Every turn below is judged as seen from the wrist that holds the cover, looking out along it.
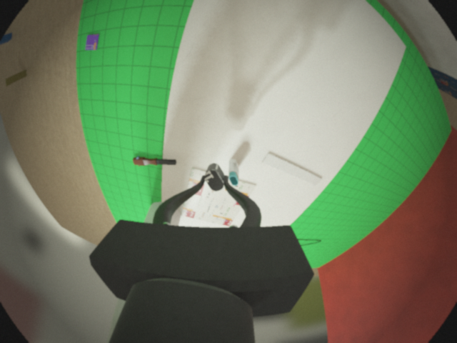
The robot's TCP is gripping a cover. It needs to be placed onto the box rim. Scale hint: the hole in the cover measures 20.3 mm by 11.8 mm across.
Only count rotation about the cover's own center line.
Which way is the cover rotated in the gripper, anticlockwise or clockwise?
Anticlockwise

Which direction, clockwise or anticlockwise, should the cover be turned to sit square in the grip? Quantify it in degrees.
29° clockwise
